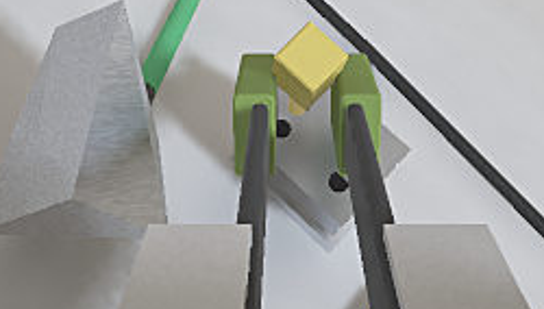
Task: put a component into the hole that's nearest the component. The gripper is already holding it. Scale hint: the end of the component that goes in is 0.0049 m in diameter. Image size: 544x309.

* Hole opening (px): x=281, y=128
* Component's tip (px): x=297, y=106
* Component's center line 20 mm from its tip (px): x=302, y=87
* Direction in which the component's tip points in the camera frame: [-0.05, 0.26, 0.96]
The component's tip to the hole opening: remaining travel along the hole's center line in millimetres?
Can't tell exactly from nearly end-on: roughly 0 to 20 mm. A side view would help.
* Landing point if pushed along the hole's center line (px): x=296, y=119
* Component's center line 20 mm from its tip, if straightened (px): x=298, y=85
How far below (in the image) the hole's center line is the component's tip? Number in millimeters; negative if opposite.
-2.8
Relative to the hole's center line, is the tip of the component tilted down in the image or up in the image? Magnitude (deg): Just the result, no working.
1 deg up
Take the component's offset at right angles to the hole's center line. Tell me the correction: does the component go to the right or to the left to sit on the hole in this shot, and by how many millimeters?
To the left, 4.2 millimeters
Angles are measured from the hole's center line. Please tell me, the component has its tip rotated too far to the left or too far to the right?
Too far to the left.
